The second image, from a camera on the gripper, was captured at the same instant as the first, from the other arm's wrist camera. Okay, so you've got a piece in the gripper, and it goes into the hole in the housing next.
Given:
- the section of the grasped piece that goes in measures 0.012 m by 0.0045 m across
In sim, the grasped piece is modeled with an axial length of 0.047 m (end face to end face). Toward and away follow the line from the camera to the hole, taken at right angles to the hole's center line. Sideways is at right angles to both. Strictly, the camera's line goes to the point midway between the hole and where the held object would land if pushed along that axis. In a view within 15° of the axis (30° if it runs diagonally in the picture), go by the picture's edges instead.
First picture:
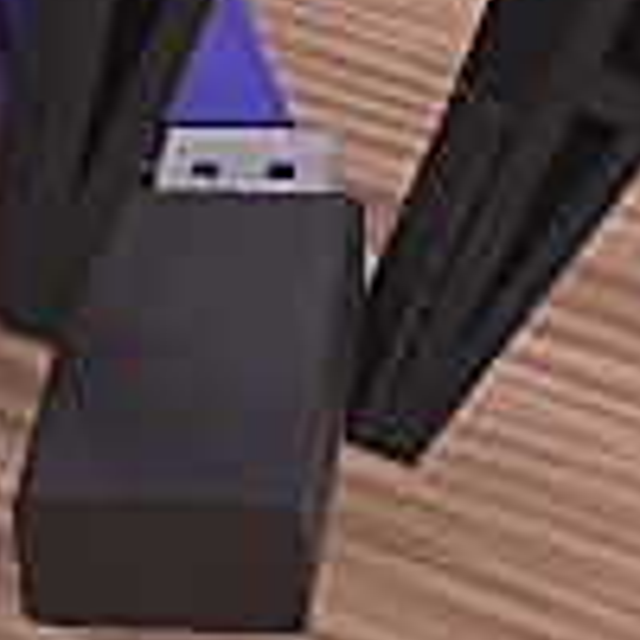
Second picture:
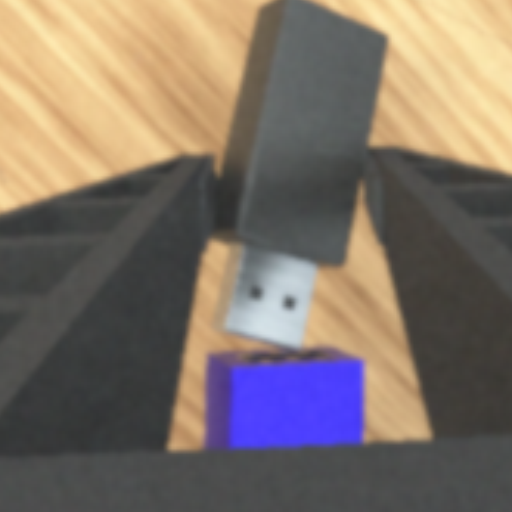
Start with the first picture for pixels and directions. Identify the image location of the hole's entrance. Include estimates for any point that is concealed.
(154, 201)

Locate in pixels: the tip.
(254, 154)

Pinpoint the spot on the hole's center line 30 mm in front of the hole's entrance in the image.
(216, 394)

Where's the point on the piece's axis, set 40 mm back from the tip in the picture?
(176, 498)

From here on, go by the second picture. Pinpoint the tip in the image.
(256, 339)

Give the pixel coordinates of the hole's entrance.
(284, 356)

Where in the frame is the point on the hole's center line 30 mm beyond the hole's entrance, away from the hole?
(289, 143)

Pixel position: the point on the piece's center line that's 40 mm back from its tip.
(314, 65)

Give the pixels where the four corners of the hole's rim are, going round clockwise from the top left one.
(238, 355), (317, 351), (331, 357), (249, 361)

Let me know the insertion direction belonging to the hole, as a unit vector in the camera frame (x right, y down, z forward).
[-0.02, 1.00, -0.02]

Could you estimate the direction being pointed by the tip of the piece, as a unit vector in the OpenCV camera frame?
[-0.20, 0.94, -0.26]

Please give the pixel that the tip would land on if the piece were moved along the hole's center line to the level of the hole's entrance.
(255, 365)

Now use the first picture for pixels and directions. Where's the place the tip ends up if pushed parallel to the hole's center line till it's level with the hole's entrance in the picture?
(246, 135)

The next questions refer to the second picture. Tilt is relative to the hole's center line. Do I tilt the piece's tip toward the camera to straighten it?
No.

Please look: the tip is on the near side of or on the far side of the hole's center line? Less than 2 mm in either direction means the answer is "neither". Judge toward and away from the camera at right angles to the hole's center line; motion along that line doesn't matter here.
near side

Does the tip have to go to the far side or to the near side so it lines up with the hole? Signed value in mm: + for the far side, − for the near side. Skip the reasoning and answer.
7.0

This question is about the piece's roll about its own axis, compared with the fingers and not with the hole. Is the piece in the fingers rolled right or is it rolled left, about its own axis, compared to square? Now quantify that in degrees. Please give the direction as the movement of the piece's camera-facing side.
right, 31°

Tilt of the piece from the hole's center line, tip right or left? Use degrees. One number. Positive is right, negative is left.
-11

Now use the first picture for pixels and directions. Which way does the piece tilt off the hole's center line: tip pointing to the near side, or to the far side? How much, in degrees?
near side, 3°
